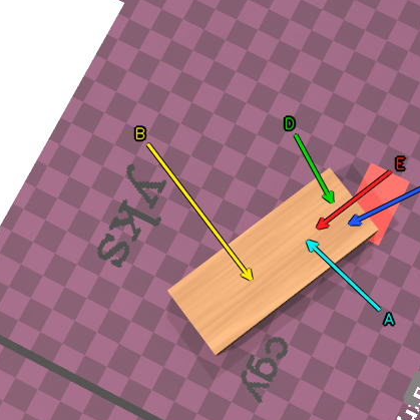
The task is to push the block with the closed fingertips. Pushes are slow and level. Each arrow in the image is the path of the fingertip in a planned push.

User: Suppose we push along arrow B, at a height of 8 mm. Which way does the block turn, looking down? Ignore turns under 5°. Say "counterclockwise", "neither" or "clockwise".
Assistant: counterclockwise
